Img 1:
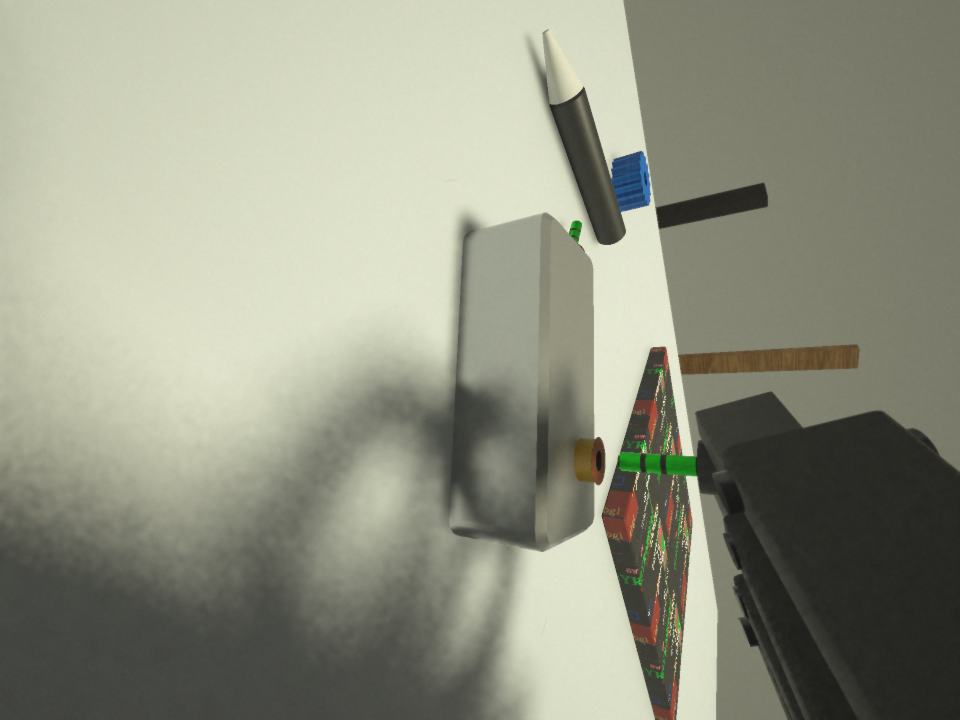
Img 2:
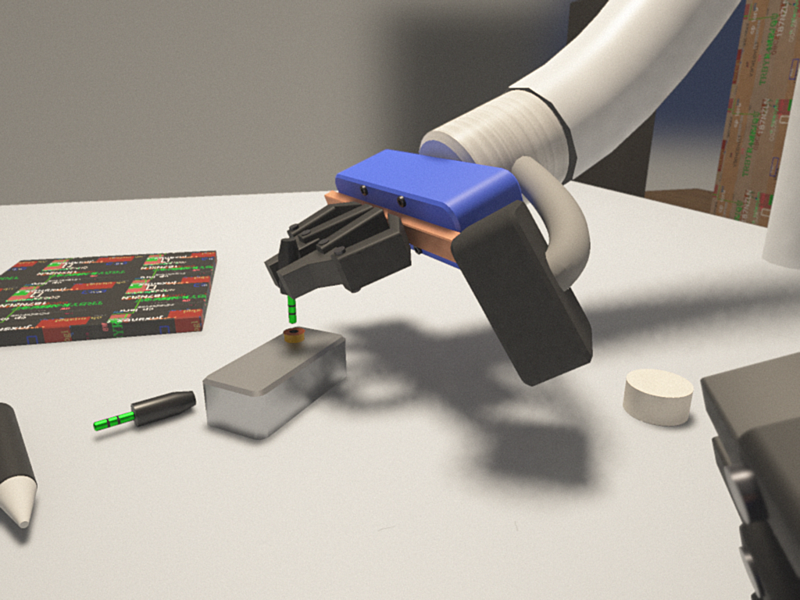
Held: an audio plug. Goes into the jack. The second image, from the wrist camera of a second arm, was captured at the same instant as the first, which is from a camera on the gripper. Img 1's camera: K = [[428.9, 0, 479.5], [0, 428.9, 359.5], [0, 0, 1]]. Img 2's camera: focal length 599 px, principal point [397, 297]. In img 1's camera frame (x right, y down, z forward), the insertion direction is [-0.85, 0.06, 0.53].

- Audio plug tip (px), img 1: [619, 461]
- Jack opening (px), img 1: [598, 460]
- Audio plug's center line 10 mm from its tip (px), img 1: [675, 465]
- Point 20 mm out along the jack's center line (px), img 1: [713, 468]
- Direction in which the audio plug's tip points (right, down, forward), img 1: [-0.85, 0.06, 0.53]
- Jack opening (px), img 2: [293, 331]
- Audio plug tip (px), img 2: [292, 323]
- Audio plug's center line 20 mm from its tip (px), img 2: [290, 278]
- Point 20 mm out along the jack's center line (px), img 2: [291, 287]
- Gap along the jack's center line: 3.9 mm
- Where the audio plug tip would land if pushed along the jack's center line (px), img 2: [293, 331]
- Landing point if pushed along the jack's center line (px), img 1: [598, 459]
